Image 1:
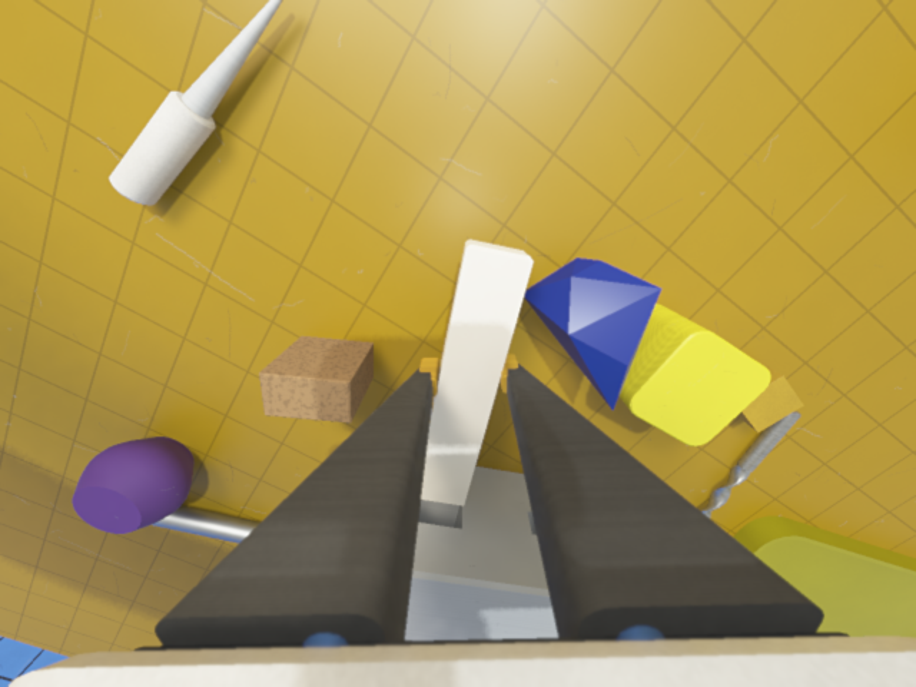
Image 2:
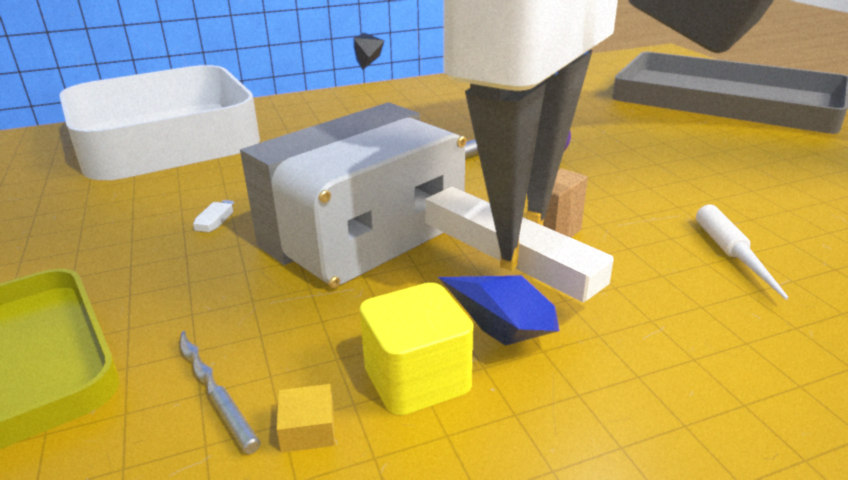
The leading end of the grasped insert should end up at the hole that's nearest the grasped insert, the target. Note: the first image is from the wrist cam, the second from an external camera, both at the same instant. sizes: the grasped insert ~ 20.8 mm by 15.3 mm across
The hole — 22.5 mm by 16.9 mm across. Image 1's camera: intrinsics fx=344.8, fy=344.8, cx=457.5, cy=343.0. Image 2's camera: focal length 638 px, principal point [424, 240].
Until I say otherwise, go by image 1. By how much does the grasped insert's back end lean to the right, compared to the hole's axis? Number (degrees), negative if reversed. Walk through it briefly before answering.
Tip at [440, 489]
50 mm back along its center line: [463, 393]
If it were straight, that would be at [463, 393]
The difference has a component of 0.0 px to the left
At about 2.6 px/mm, that's 0.0 / 2.6 = 0.0 mm
Its back end leans asin(0.0 / 50) = 0° that way
Answer: 0
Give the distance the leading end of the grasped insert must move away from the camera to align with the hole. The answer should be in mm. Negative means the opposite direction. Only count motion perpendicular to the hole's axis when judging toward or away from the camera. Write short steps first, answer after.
Image 1: tip at [440, 489], hole at [436, 508]
Image 2: tip at [437, 204], hole at [429, 194]
Let g be the gap along the axis, d the offset away from image 1's camera, and s the offset to the right in image 1
s ≈ -0.5 mm
In image 1 it looks 7.3 mm out along the axis: 0.67 g + 0.74 d = 7.3
In image 2 it looks 3.2 mm across the axis (down is positive): 0.87 d + 0.49 s = 3.2
Solving: g = 6.5 mm, d = 4.0 mm
Answer: -4.0
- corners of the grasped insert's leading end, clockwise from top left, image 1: [420, 475], [460, 482], [460, 505], [417, 498]
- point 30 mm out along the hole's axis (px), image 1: [449, 454]
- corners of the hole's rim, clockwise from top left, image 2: [414, 187], [443, 174], [443, 200], [415, 214]
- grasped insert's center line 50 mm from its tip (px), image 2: [505, 236]
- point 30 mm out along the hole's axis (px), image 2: [468, 212]
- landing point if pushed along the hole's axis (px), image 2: [429, 200]
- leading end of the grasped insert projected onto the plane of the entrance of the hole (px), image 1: [437, 500]
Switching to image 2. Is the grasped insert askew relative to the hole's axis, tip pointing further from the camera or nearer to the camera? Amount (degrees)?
0 deg
